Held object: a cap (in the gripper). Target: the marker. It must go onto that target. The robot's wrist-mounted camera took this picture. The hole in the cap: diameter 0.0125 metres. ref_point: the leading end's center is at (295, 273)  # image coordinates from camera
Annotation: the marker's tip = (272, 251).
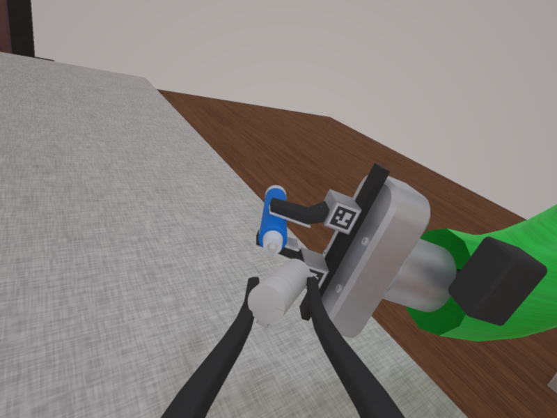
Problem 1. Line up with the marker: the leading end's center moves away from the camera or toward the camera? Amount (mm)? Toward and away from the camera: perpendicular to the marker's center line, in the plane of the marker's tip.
toward, 10.0 mm

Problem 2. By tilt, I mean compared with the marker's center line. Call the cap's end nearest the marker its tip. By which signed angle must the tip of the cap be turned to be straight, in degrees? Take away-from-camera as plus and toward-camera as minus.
-13.9°

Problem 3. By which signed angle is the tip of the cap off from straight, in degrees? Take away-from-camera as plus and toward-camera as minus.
+13.9°

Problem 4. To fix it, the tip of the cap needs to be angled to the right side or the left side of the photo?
It needs to be angled to the left side.

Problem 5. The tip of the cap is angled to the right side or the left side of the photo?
It is angled to the right side.
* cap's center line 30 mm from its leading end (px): (273, 296)
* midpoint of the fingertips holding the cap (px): (282, 280)
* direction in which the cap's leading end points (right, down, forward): [0.35, -0.10, 0.93]
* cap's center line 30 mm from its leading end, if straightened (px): (298, 314)
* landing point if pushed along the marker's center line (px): (295, 268)
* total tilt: 24.3°
